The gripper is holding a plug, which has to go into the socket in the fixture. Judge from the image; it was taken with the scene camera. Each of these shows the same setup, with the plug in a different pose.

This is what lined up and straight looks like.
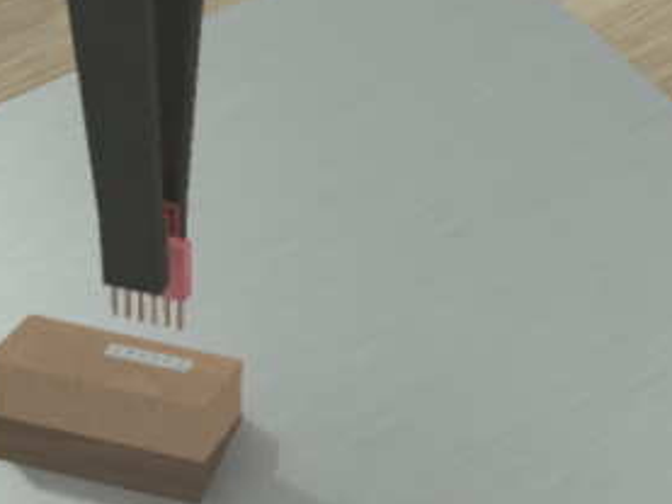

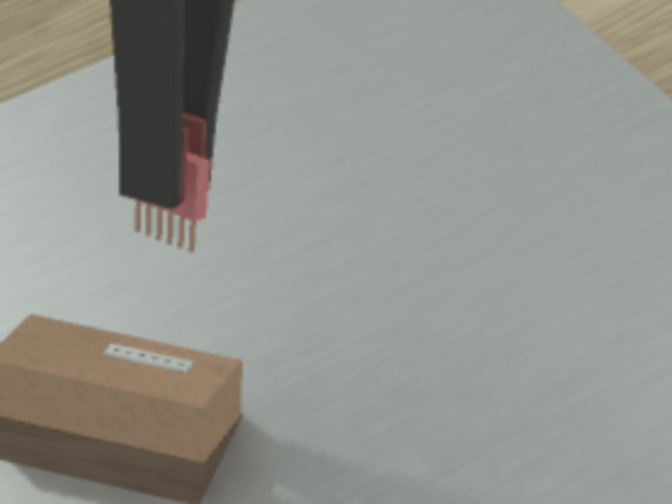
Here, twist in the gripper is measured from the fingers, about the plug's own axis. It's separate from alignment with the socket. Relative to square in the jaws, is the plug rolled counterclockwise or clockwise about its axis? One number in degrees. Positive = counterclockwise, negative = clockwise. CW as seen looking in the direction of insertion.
-11
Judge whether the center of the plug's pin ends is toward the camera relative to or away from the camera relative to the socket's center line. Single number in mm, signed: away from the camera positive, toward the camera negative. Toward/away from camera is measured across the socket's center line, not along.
+11
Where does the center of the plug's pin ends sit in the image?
(164, 241)
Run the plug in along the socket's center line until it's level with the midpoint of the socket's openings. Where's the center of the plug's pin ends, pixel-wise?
(165, 335)
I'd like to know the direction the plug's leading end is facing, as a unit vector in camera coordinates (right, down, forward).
[-0.14, 0.86, 0.49]

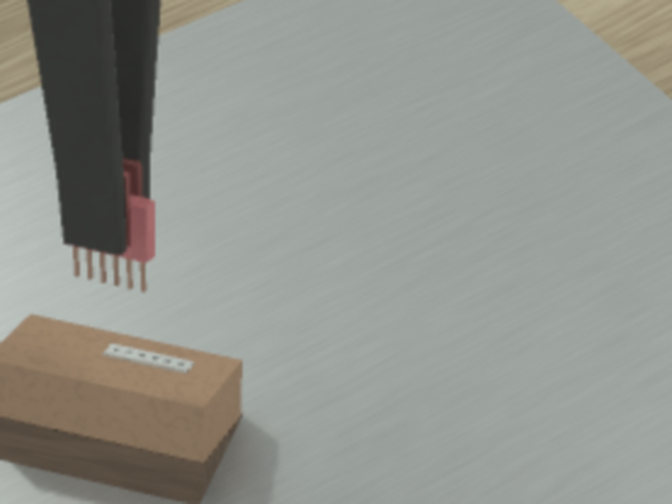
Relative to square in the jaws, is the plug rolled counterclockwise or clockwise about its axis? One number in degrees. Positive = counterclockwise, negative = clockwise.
0
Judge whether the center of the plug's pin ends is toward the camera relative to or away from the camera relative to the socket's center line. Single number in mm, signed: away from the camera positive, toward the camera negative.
-5
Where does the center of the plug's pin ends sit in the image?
(110, 283)
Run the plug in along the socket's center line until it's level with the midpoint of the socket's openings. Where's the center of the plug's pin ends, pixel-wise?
(112, 366)
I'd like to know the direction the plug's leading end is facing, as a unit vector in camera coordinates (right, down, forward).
[-0.11, 0.80, 0.58]

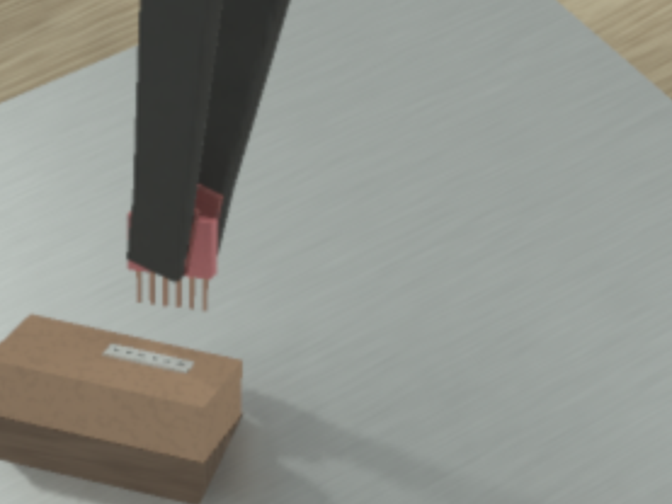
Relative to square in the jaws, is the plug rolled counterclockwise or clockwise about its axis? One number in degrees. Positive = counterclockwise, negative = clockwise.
+16
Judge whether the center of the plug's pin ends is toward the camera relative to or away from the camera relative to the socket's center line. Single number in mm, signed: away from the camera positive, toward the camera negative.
+13
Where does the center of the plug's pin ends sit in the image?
(172, 306)
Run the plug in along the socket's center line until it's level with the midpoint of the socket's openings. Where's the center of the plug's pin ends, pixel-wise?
(172, 331)
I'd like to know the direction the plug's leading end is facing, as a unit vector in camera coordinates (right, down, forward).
[-0.08, 0.91, 0.42]

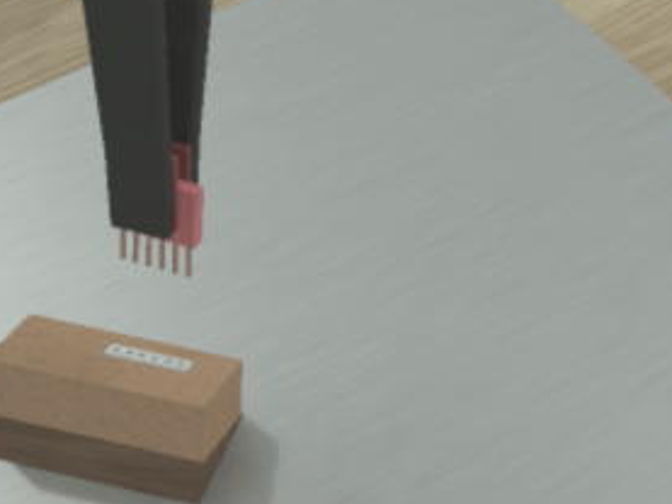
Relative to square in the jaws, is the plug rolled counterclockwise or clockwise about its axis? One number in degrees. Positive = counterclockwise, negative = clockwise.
0
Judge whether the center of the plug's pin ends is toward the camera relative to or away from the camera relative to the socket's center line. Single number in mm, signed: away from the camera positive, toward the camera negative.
-6
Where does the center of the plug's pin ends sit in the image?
(155, 267)
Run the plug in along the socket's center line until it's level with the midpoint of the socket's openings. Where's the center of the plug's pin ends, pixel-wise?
(157, 367)
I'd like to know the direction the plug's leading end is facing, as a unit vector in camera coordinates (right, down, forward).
[-0.14, 0.80, 0.59]

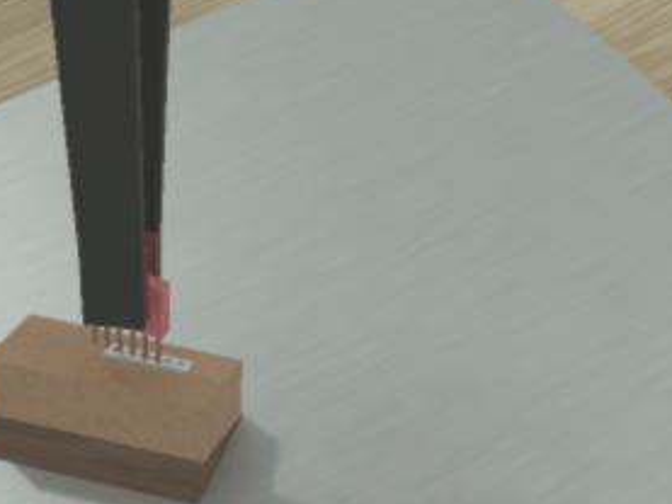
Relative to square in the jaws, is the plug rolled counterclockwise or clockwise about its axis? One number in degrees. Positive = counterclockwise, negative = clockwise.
-15
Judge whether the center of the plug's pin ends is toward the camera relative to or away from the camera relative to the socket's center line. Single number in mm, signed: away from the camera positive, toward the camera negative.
-3
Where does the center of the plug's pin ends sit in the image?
(126, 352)
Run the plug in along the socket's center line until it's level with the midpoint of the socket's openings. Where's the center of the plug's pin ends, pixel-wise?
(127, 363)
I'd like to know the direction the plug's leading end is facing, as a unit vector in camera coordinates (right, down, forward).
[-0.12, 0.73, 0.67]

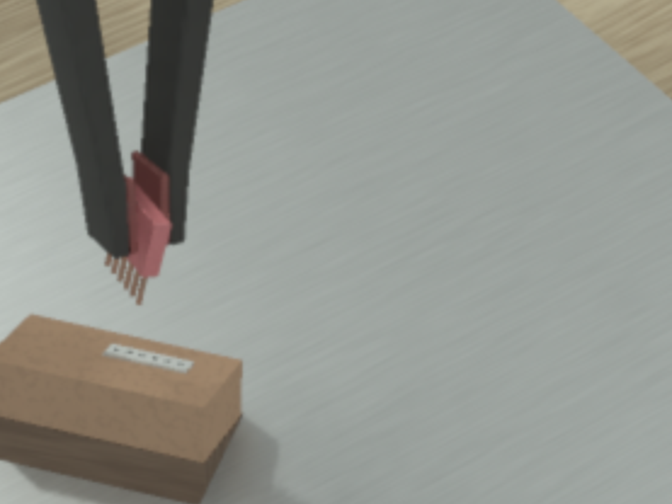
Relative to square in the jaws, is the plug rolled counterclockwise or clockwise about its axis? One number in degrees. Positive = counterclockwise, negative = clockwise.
-2
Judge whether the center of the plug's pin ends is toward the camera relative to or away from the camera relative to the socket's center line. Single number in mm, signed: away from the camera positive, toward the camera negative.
-1
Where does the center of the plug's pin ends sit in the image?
(122, 284)
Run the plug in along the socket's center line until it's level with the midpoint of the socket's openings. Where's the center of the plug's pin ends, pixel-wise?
(124, 358)
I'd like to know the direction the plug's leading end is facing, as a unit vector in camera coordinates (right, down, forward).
[-0.32, 0.77, 0.56]

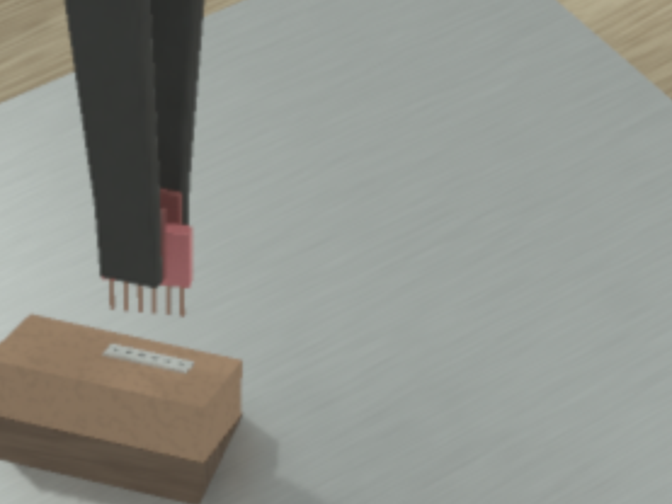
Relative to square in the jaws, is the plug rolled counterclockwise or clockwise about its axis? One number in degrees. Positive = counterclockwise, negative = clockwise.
+13
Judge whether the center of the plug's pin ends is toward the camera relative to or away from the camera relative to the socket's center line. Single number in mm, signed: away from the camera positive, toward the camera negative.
0
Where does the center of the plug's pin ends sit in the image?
(147, 312)
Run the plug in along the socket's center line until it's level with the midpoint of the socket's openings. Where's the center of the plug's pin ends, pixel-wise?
(148, 356)
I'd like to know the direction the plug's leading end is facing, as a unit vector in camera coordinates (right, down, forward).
[-0.10, 0.81, 0.58]
